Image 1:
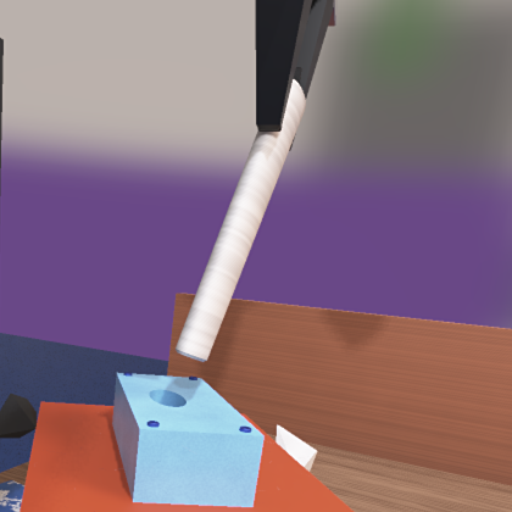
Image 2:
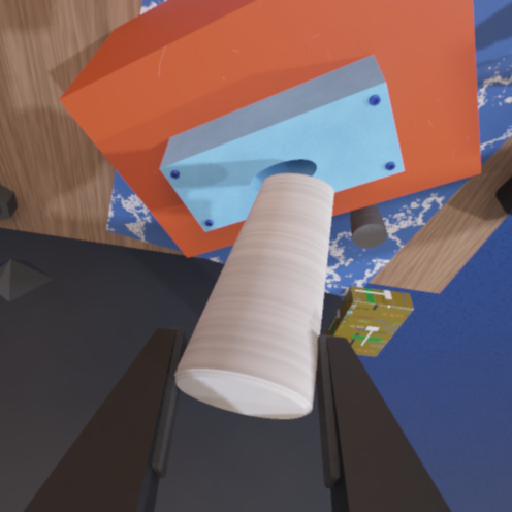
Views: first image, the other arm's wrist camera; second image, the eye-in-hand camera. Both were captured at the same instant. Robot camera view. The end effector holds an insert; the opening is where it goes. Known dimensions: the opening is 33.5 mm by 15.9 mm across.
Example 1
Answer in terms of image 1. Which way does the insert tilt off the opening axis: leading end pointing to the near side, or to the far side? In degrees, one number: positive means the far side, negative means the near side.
-7

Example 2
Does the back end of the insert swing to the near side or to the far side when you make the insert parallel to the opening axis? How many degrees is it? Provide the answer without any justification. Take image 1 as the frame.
Near side, 7°

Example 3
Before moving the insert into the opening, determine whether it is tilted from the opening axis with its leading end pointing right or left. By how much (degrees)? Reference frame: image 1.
Left, 15°

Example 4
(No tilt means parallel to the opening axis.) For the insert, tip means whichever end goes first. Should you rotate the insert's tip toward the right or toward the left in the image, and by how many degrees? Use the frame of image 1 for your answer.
Toward the right, 15°

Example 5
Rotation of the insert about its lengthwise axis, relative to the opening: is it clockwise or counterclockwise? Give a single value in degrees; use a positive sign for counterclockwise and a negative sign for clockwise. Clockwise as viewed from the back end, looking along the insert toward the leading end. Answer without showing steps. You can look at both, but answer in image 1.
-25

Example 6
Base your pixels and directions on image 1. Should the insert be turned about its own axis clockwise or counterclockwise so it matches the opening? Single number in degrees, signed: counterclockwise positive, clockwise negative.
25

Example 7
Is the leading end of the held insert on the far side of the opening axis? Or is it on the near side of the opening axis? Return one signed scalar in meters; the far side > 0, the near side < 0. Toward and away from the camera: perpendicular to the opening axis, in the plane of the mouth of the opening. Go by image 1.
-0.0075

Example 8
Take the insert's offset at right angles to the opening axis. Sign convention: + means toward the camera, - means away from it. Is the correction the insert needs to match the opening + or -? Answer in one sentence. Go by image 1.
The correction is -.

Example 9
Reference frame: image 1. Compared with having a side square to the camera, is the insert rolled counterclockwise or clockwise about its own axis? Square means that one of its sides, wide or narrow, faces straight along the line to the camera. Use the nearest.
Clockwise
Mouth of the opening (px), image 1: [167, 397]
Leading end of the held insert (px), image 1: [190, 357]
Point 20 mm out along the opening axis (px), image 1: [172, 353]
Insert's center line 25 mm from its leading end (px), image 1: [212, 300]
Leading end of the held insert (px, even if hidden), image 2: [298, 187]
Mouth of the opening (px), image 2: [283, 176]
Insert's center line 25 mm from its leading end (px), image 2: [290, 214]
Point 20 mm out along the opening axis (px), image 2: [283, 203]
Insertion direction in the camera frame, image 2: [0.05, -0.72, 0.69]
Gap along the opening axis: 0.0201 m
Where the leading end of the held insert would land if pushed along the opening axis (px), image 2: [296, 160]
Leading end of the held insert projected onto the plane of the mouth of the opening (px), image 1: [185, 403]
